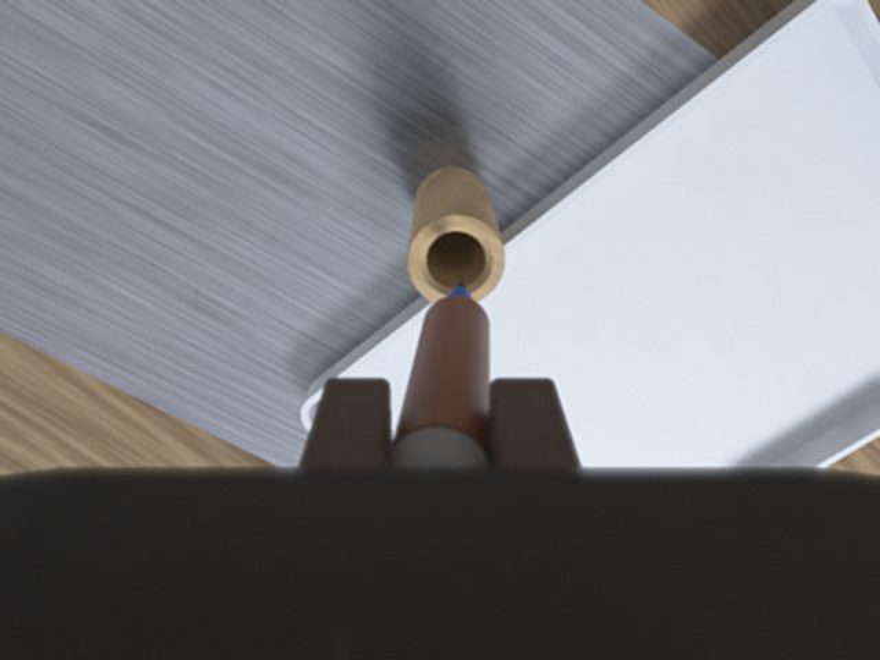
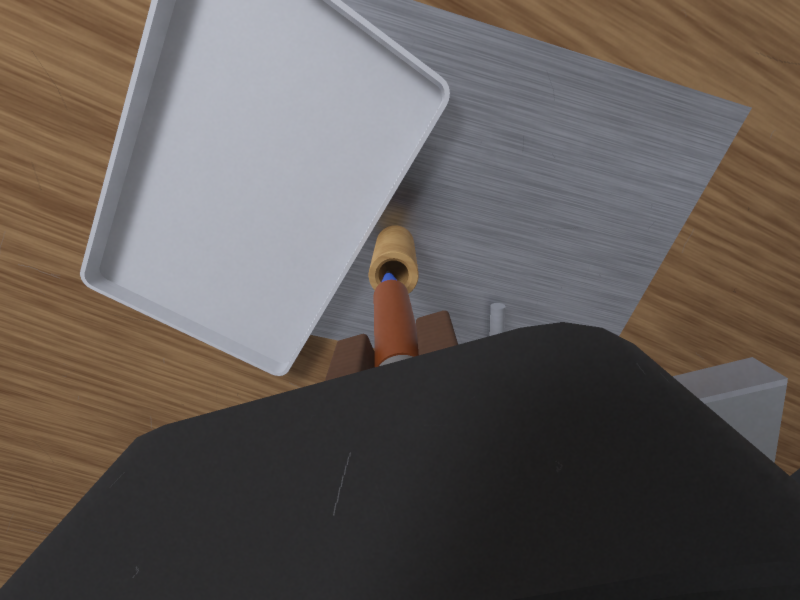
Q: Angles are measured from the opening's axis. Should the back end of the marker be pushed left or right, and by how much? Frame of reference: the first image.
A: Right, 4°
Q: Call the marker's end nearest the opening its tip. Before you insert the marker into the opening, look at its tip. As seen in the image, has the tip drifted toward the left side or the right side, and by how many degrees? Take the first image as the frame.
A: The right side, 4 degrees
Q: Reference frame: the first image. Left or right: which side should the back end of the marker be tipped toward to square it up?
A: Right
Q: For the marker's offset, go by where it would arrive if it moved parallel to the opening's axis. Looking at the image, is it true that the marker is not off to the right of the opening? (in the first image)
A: No
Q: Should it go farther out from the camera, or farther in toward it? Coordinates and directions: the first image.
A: Farther in toward the camera, 4.4 mm.
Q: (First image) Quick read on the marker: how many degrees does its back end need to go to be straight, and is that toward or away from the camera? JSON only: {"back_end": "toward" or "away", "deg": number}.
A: {"back_end": "away", "deg": 2}
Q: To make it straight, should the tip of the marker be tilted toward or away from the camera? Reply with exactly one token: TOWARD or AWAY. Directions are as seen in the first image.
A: TOWARD
